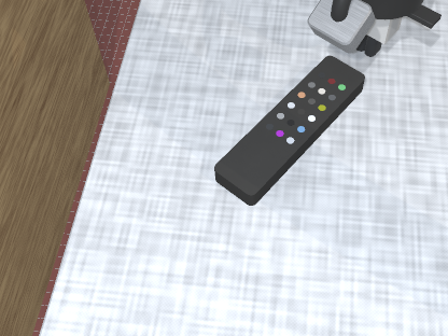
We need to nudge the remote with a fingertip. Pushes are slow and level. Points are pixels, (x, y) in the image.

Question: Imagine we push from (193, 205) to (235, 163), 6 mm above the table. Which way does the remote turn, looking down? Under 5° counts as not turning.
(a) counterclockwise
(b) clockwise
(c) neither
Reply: c
